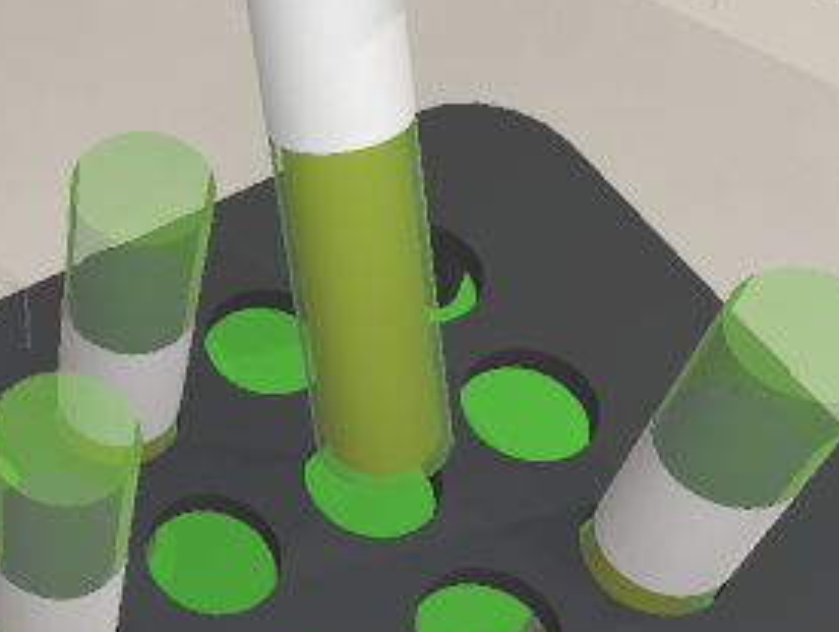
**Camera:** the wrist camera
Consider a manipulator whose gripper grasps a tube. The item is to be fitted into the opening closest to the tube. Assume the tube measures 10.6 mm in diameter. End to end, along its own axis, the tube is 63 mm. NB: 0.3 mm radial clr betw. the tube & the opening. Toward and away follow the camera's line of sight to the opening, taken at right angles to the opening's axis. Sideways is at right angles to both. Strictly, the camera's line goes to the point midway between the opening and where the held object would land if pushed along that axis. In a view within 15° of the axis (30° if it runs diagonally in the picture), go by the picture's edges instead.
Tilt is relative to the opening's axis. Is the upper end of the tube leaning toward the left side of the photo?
Yes
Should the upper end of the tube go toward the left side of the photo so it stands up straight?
No
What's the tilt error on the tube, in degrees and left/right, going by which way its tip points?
21° right
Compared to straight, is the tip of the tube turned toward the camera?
Yes
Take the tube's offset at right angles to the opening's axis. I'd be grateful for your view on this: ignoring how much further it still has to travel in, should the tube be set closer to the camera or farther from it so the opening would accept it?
farther
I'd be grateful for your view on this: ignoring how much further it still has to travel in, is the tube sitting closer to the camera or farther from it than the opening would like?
closer
